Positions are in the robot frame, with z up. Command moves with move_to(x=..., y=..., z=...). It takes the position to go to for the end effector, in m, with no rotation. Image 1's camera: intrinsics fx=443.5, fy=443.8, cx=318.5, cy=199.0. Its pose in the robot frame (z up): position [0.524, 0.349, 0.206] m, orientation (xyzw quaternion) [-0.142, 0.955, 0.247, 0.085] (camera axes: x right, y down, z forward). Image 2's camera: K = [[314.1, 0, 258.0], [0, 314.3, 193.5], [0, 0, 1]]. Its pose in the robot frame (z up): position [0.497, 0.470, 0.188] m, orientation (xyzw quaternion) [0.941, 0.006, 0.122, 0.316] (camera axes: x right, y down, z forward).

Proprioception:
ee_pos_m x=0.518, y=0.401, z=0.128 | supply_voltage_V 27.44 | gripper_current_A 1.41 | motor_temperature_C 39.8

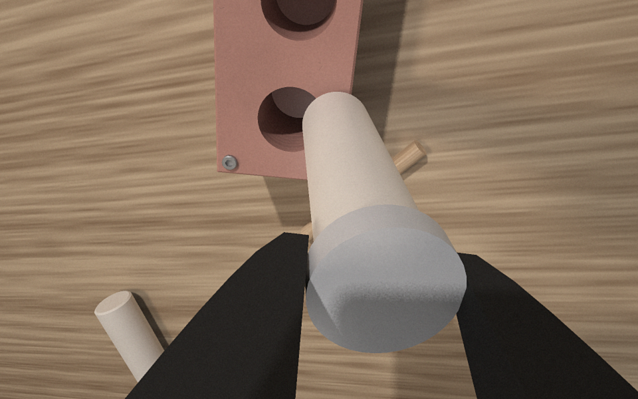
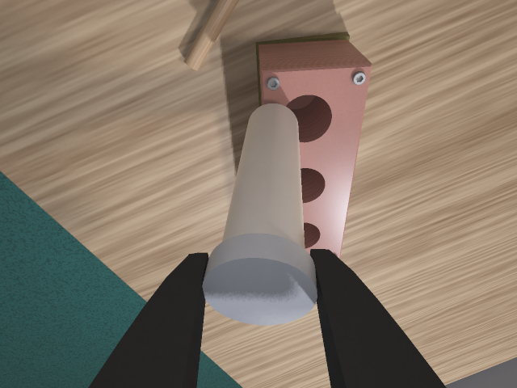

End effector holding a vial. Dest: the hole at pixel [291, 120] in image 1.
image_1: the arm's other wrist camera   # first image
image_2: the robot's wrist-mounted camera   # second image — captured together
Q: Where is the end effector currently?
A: x=0.518, y=0.401, z=0.128
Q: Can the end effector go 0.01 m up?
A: move_to(x=0.518, y=0.401, z=0.138)
